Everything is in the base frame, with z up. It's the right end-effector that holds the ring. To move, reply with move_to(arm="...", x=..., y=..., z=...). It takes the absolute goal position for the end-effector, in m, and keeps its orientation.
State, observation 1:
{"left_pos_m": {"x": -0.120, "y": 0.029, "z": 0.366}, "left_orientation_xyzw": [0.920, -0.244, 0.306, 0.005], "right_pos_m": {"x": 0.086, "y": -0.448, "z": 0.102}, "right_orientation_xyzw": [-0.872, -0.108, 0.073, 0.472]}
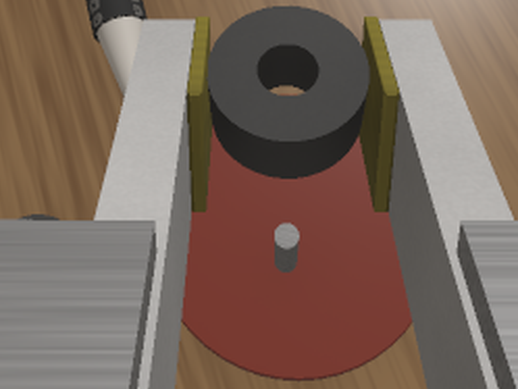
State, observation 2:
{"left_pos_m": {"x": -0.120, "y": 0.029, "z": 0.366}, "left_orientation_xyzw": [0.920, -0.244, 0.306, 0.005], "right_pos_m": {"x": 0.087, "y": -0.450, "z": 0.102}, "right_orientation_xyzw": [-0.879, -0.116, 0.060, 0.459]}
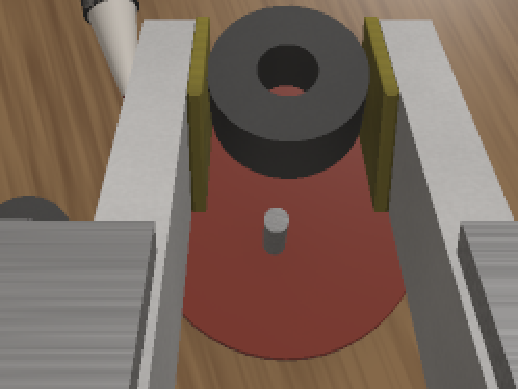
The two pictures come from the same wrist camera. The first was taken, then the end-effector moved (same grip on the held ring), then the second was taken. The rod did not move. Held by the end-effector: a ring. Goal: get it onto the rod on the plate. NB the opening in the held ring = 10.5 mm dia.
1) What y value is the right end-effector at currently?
-0.450
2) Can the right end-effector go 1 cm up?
move_to(arm="right", x=0.087, y=-0.450, z=0.112)
